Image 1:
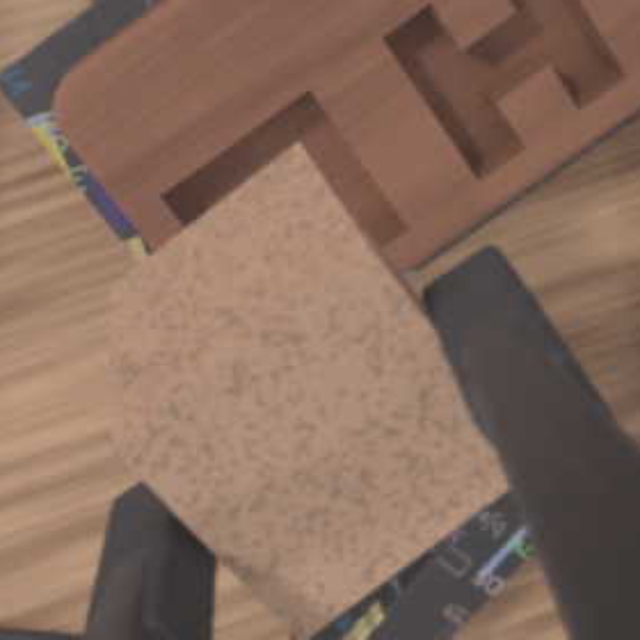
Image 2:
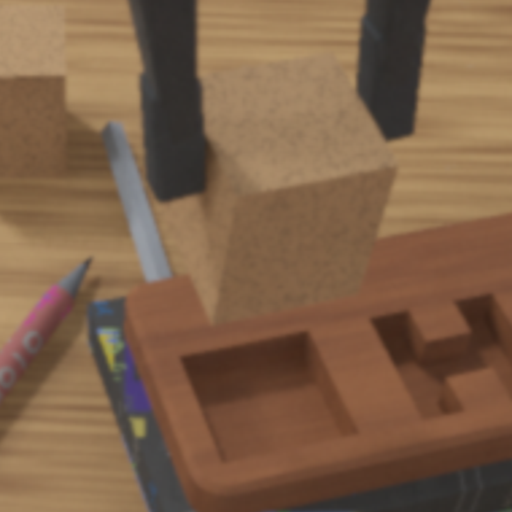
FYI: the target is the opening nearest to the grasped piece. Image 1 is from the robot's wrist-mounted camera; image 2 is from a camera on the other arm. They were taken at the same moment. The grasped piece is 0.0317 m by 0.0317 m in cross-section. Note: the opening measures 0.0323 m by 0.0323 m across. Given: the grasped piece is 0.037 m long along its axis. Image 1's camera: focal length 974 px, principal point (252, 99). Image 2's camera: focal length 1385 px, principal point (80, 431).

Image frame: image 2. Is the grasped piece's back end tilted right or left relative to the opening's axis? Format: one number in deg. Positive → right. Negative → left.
3
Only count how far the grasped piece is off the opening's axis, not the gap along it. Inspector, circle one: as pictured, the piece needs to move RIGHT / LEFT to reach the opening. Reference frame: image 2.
Right
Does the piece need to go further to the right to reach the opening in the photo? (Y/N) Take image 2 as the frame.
Y
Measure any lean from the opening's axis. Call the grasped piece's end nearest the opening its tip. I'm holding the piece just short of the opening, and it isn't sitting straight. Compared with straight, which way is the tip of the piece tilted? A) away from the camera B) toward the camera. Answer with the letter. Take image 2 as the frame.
A
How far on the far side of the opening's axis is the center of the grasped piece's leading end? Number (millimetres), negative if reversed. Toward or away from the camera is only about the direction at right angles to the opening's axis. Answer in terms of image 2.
3
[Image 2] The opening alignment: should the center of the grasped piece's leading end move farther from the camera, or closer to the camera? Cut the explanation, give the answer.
Closer
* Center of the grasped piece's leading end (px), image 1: (273, 297)
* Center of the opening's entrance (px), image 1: (286, 213)
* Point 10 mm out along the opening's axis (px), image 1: (294, 232)
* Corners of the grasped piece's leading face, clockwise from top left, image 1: (109, 286), (298, 141), (428, 308), (250, 442)
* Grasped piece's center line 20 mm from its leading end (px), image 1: (302, 373)
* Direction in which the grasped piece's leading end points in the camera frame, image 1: [-0.15, -0.25, 0.96]
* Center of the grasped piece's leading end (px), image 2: (258, 252)
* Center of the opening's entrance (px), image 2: (267, 394)
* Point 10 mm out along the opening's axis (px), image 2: (272, 365)
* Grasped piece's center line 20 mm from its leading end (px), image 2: (273, 184)
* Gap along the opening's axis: 41 mm
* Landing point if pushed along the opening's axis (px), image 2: (239, 380)
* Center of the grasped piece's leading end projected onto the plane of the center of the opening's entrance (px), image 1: (246, 204)
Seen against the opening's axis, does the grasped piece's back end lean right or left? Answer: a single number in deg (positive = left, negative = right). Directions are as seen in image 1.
-2
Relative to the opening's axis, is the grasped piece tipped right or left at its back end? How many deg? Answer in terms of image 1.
2 degrees right
